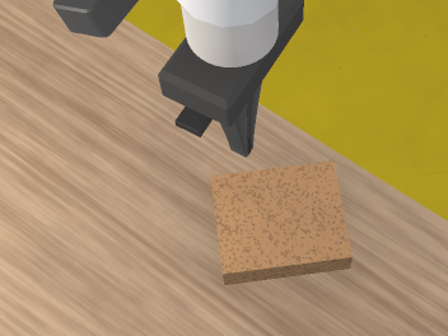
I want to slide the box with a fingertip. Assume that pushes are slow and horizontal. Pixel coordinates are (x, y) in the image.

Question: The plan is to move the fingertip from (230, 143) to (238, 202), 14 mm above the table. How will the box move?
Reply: It slides, and turns counterclockwise by about 20° (seen from above).
